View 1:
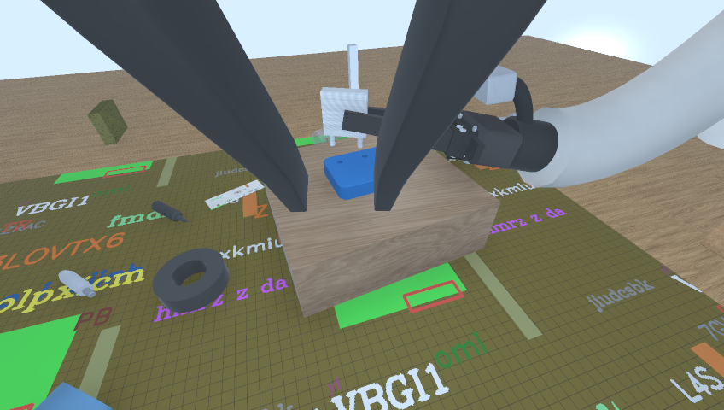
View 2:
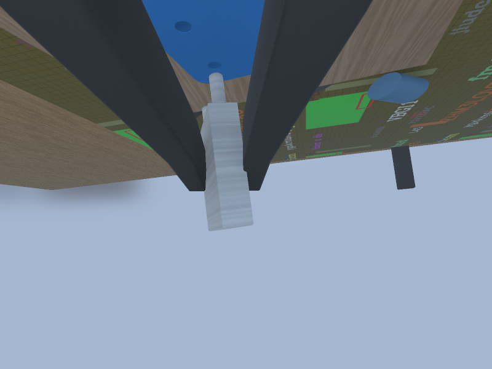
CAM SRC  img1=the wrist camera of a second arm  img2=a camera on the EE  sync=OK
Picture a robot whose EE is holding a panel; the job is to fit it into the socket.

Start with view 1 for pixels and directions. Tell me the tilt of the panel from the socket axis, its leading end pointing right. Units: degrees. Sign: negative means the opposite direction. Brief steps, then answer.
Leading end at [346, 146]
50 mm back along its center line: [344, 94]
If it were straight, that would be at [343, 93]
The difference has a component of 0.7 px right
At about 1.19 px/mm, that's 0.7 / 1.19 = 0.6 mm
Its tail end leans asin(0.6 / 50) = 1° that way, so its leading end points left
So: -1
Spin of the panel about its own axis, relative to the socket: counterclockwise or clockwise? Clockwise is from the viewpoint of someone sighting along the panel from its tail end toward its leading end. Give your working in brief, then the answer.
Across its leading end, its midline runs from [330, 145] to [362, 147]
Matched to the socket, that would run from [330, 149] to [361, 143]
So it's rolled about 31° clockwise
So: clockwise
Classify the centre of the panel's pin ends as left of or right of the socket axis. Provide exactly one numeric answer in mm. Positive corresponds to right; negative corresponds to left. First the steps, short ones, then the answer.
Leading end at [346, 146], socket at [352, 159]
Gap along the axis ≈ 15.3 mm
Pushed straight in, it lands at [346, 160]
Its miss has a component of 5.8 px left
Scale that way ≈ 1.01 px/mm
Offset = 5.8 / 1.01 = 5.7 mm
So: -5.7
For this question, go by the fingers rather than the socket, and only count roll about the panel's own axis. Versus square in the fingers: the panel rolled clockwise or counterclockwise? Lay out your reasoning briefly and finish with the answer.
Across its leading end, its midline runs from [330, 145] to [362, 147]
Square in the fingers, that would run from [329, 147] to [362, 145]
So it's rolled about 13° clockwise
So: clockwise
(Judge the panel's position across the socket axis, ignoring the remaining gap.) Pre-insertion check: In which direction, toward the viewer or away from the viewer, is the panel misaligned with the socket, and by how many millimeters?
Toward the viewer, 2.5 mm
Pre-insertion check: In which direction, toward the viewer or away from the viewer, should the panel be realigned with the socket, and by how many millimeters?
Away from the viewer, 2.5 mm
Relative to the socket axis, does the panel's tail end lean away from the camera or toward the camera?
toward
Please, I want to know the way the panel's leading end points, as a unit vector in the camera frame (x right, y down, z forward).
[0.00, 0.74, 0.67]
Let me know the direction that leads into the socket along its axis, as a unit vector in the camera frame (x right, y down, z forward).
[0.01, 0.77, 0.63]
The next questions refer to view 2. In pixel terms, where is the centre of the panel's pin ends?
[210, 92]
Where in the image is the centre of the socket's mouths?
[200, 48]
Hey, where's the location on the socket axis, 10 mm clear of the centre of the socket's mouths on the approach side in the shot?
[202, 73]
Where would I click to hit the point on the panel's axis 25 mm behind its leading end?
[218, 154]
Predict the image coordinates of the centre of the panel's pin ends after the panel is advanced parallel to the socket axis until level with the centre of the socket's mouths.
[208, 56]
